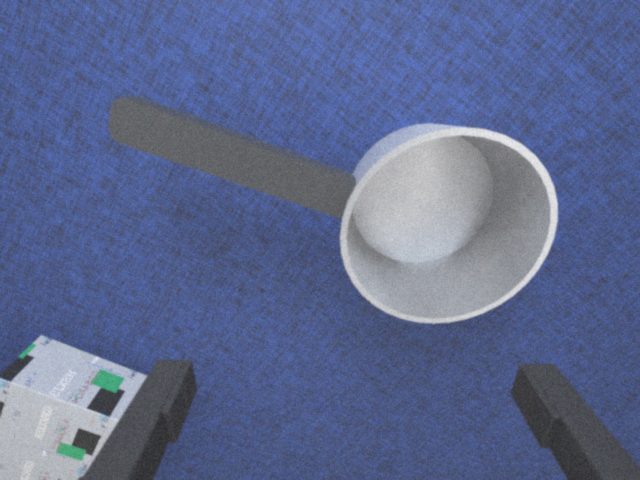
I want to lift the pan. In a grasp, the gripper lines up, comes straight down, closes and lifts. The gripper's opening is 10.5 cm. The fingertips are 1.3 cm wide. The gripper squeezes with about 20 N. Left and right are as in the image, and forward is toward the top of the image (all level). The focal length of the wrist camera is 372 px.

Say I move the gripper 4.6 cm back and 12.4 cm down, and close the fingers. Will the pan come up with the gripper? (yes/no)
no
